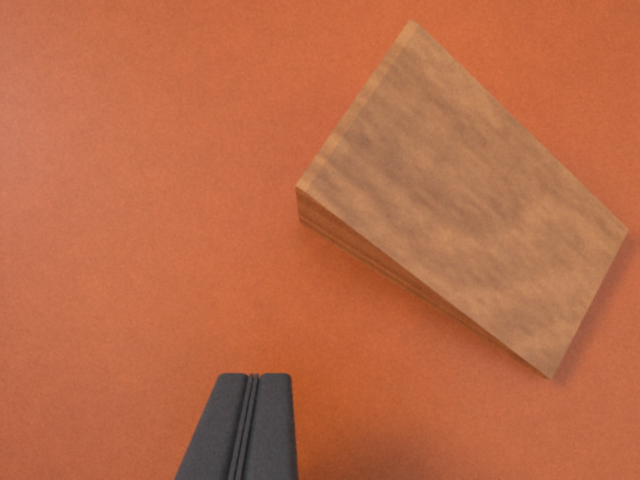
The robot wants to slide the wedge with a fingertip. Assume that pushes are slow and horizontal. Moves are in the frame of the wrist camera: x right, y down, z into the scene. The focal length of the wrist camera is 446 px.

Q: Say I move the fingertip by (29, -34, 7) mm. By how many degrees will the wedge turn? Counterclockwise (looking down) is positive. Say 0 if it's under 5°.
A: 0
